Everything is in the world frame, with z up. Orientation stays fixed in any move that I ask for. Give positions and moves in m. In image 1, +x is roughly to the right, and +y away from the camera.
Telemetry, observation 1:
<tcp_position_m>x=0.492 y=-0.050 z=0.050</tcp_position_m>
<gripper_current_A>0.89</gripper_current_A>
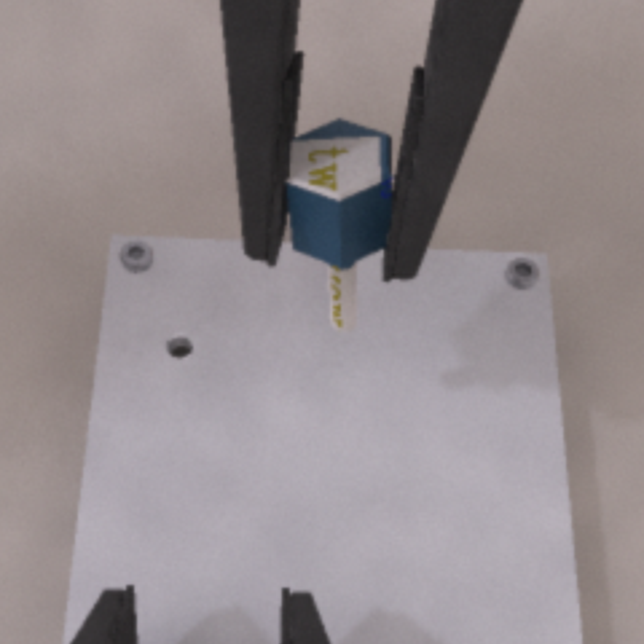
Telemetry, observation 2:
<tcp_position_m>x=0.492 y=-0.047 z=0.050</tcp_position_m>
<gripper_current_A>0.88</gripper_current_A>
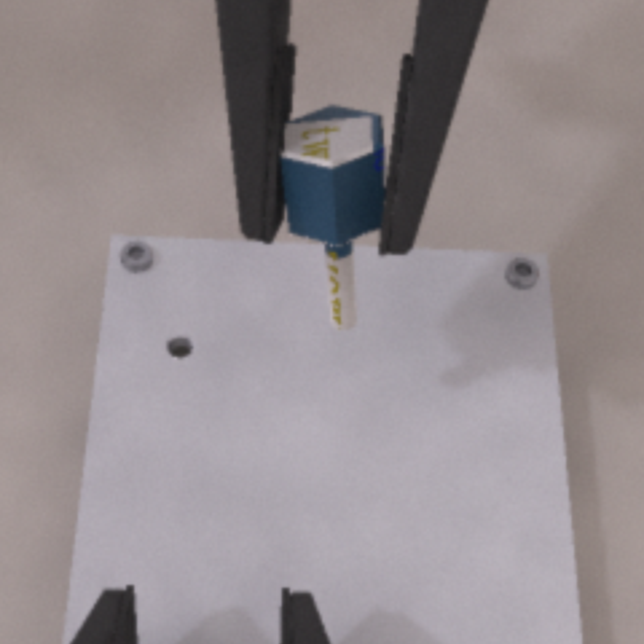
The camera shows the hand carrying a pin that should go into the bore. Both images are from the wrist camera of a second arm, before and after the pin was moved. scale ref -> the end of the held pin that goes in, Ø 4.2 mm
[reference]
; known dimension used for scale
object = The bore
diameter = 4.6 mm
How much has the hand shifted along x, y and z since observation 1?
x=0.000 y=0.003 z=0.000

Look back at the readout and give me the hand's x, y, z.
x=0.492 y=-0.047 z=0.050

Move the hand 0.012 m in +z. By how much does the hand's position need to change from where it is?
x=0.000 y=0.000 z=0.012
